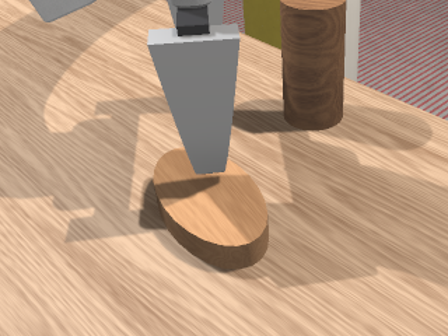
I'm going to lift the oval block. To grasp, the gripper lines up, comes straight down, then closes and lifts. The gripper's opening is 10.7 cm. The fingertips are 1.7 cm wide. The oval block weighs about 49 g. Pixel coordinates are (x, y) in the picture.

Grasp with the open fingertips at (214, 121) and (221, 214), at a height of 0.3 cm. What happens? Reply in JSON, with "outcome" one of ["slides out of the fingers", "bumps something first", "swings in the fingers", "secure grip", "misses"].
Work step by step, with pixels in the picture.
Way in: a finger hits the oval block at (205, 196).
Answer: {"outcome": "bumps something first"}
